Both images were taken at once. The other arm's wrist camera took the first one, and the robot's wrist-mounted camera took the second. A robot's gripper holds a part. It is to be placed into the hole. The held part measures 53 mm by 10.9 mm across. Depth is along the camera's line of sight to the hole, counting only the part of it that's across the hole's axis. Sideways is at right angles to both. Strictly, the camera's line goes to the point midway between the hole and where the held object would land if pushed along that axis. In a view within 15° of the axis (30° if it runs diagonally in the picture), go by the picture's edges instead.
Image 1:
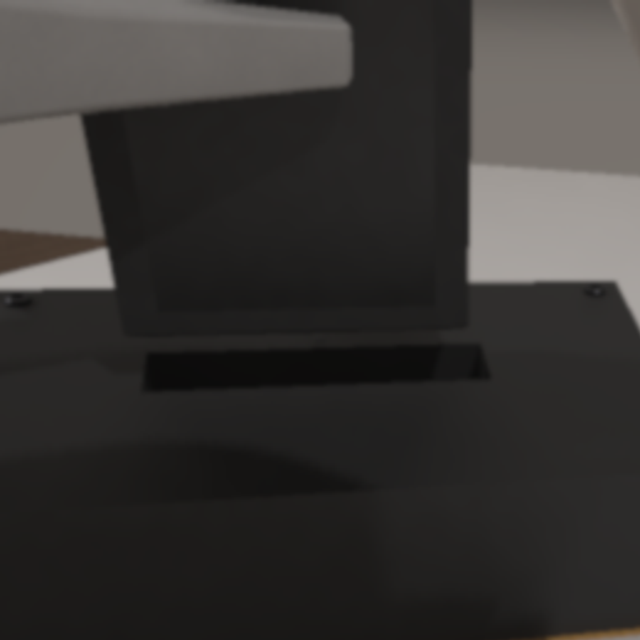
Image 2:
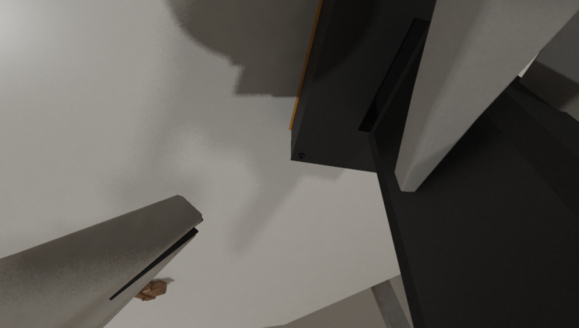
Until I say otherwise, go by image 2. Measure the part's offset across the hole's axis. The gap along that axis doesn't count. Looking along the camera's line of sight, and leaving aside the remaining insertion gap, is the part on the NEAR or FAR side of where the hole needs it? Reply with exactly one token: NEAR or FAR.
NEAR

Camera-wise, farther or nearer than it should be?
Nearer

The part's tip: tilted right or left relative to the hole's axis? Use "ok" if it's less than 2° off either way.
right

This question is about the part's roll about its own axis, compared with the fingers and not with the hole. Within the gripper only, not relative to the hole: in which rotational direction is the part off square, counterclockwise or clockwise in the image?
Clockwise

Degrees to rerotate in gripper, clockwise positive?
-8°

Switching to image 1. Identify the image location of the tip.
(301, 319)

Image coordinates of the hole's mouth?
(321, 366)

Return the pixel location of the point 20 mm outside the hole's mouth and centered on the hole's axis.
(311, 254)

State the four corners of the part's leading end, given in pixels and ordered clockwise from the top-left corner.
(134, 309), (453, 303), (460, 328), (132, 337)

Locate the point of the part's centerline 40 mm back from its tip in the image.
(279, 71)

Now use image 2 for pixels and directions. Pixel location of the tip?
(403, 91)

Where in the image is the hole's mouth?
(394, 86)

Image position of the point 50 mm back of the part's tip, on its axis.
(448, 179)

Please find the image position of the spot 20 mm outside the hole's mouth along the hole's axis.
(408, 110)

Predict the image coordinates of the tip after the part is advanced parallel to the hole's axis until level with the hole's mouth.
(397, 82)

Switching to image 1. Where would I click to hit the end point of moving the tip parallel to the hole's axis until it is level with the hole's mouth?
(306, 365)
